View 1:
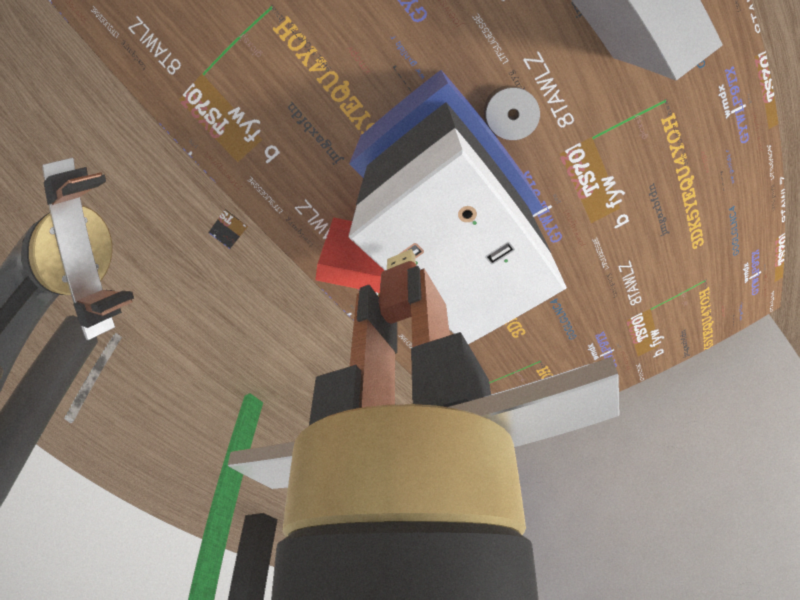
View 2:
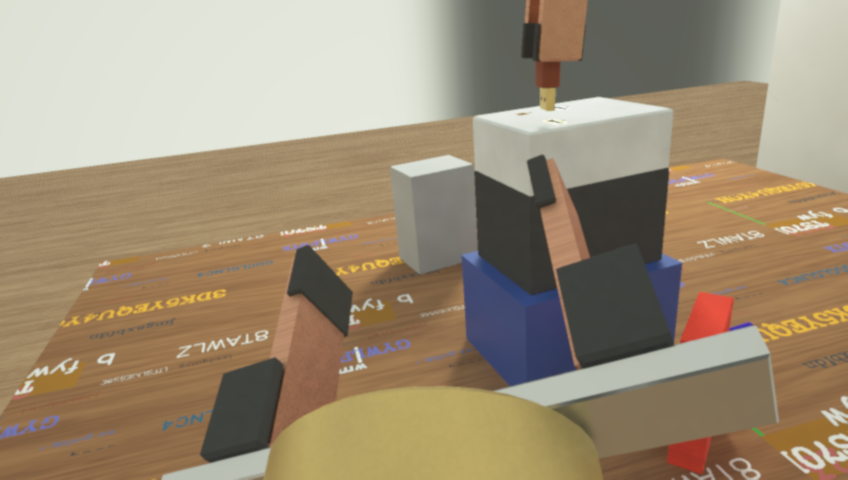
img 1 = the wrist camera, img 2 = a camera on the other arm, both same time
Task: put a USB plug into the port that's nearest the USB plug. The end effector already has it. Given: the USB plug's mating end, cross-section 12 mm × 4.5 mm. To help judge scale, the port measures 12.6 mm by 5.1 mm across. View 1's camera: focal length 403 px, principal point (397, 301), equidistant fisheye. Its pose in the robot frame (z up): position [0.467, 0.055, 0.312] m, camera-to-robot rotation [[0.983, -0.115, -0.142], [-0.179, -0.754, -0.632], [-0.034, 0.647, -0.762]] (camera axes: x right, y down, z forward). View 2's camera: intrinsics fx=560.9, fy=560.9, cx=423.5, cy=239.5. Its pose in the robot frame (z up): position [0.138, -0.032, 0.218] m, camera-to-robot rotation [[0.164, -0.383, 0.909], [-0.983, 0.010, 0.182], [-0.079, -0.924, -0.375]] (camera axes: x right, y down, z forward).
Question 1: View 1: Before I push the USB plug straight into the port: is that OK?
Not yet. Twist the USB plug 14.6 degrees counterclockwise, as seen from its tail end. Move the USB plug 3.1 mm right and 3.5 mm farther from the camera. Then guide it straight in.
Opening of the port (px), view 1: (408, 255)
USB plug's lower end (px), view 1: (401, 257)
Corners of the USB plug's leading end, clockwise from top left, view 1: (386, 258), (411, 248), (415, 256), (391, 266)
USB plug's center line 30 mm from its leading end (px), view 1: (400, 301)
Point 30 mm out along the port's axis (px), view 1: (407, 297)
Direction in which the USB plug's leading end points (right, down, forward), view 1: [0.02, -0.65, 0.76]
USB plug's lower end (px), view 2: (547, 109)
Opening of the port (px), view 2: (554, 121)
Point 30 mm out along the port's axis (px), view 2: (555, 63)
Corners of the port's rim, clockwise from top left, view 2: (544, 120), (552, 119), (565, 122), (557, 124)
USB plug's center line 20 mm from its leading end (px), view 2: (547, 70)
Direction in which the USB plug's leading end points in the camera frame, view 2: [0.07, 0.93, 0.36]
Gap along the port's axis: 7.1 mm
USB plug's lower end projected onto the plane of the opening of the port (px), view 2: (547, 123)
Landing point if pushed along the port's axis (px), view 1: (401, 248)

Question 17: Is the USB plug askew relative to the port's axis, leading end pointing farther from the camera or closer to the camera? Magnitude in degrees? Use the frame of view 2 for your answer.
Closer, 0.7 degrees
